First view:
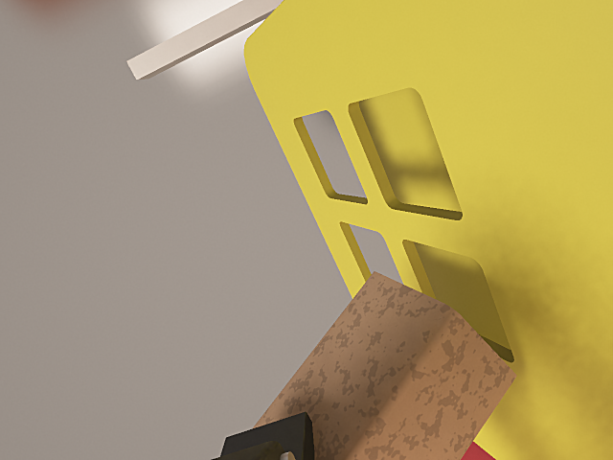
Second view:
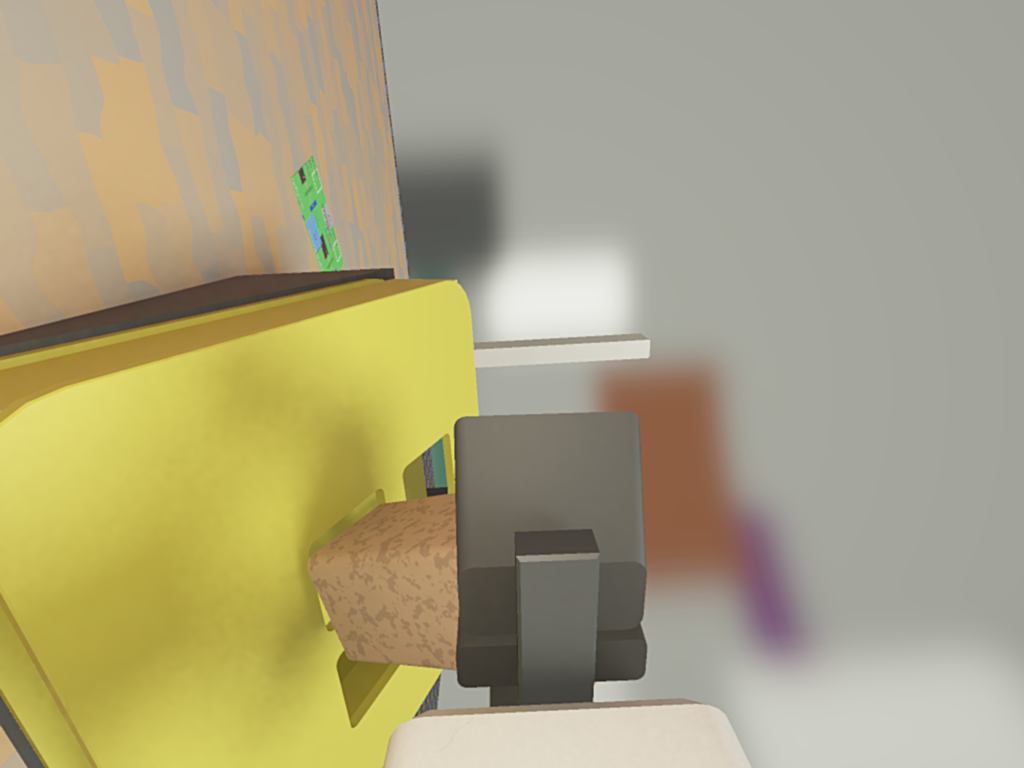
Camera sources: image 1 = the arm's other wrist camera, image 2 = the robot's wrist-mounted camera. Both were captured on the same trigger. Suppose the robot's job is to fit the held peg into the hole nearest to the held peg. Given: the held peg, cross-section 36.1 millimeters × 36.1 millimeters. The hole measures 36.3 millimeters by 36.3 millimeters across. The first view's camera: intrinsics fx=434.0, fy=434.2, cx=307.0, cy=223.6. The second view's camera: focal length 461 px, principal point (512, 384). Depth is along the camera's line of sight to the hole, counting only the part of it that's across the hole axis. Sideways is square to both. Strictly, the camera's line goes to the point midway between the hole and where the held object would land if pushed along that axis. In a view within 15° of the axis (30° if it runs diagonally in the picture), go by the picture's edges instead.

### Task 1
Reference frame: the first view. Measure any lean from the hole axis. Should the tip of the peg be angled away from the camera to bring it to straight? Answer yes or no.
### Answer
yes

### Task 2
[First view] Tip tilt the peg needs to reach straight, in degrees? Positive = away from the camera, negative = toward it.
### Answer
+13°

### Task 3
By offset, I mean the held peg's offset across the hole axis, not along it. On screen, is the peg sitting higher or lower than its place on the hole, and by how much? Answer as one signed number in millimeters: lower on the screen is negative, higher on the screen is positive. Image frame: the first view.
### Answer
-3 mm

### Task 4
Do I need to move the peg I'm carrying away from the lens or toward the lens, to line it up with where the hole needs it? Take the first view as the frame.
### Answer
I need to move it away from the lens.

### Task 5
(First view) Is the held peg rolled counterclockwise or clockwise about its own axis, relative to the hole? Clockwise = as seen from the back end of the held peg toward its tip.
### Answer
clockwise

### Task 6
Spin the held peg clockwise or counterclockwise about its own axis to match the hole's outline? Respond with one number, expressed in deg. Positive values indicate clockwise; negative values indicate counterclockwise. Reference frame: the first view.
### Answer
-3

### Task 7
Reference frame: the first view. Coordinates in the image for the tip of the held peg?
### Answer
(440, 320)

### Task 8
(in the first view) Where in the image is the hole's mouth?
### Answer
(453, 296)

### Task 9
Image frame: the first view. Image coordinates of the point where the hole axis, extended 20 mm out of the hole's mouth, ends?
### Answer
(404, 332)

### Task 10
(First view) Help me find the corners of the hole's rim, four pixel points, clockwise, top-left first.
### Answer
(399, 237), (479, 259), (517, 366), (434, 323)

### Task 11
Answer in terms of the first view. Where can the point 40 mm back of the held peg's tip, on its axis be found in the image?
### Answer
(357, 435)

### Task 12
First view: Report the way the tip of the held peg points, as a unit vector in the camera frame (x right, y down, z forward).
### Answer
[0.63, -0.76, 0.16]

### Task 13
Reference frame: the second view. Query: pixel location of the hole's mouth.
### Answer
(357, 556)

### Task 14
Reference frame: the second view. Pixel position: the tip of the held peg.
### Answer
(369, 575)

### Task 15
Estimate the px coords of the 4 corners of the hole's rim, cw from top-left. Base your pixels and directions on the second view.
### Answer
(306, 547), (382, 485), (395, 563), (328, 636)

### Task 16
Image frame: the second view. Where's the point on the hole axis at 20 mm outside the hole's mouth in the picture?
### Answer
(403, 571)

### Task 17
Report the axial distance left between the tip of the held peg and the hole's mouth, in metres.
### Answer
0.010 m

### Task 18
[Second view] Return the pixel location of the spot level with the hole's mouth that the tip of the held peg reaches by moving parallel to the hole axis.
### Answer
(345, 567)

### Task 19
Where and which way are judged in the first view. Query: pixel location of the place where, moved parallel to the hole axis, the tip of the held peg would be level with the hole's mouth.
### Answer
(466, 301)
